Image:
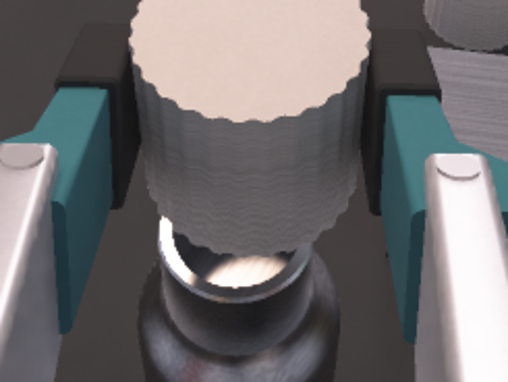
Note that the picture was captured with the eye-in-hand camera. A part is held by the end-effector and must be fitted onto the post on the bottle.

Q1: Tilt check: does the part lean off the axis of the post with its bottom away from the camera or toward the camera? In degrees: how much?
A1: toward, 2°
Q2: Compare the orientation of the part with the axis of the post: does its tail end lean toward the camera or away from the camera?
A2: away
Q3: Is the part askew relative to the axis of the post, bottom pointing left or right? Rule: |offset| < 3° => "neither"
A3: neither
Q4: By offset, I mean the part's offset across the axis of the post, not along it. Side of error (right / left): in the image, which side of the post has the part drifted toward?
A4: Right
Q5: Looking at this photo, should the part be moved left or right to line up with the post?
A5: It should be moved left.
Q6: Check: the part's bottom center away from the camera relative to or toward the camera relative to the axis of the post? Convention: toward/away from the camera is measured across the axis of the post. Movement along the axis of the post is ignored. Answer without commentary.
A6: toward
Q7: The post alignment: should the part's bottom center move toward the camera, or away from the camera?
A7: away
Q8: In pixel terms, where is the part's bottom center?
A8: (252,163)
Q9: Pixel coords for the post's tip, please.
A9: (236,225)
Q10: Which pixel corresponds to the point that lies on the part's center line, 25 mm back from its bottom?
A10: (250,51)
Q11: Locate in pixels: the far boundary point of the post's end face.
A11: (236,161)
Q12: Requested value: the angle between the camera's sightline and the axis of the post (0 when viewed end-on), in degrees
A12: 32°
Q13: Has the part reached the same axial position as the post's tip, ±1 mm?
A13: no
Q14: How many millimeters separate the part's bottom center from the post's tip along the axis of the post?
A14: 23.3 mm
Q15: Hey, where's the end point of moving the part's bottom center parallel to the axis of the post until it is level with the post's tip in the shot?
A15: (252,243)
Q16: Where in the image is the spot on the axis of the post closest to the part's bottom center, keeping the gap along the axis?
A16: (234,145)
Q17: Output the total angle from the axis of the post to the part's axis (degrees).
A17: 2°
